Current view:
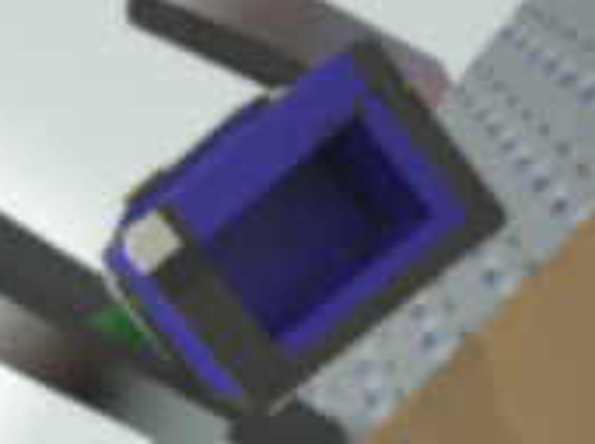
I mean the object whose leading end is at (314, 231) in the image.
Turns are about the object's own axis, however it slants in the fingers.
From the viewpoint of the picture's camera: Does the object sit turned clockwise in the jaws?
Yes

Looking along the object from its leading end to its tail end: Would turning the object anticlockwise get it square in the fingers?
Yes

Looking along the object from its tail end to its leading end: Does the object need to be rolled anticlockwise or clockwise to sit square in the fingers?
Clockwise
